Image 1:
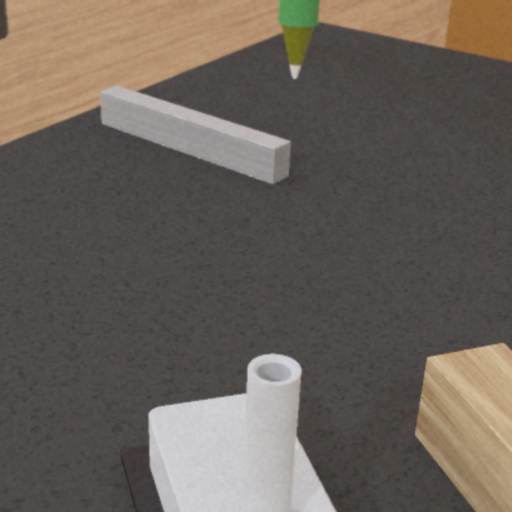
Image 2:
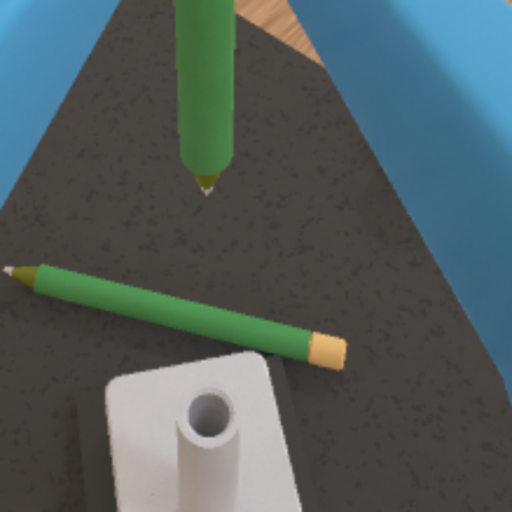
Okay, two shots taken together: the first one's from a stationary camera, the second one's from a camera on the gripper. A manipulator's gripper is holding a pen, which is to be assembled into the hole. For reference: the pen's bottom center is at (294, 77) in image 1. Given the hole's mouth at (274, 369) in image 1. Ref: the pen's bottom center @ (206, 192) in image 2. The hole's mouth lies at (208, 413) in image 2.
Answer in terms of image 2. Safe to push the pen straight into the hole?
No. Swing the pen's back end 2° to the far side, pivoting on its bottom. Shift the pen 0.6 mm right and 0.9 mm to the near side. Then push it straight in.
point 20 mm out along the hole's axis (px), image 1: (278, 308)
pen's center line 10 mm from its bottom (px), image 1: (297, 34)
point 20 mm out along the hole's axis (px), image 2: (209, 370)
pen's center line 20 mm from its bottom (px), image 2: (206, 126)
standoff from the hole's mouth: 83.7 mm
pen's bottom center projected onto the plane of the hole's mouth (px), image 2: (205, 408)
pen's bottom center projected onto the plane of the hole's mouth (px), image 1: (277, 371)

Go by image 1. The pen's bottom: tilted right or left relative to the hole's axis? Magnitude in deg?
0°

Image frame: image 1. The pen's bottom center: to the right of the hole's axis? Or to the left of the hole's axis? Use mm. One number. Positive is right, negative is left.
0.8

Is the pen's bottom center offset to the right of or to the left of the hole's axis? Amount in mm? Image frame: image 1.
0.8 mm right
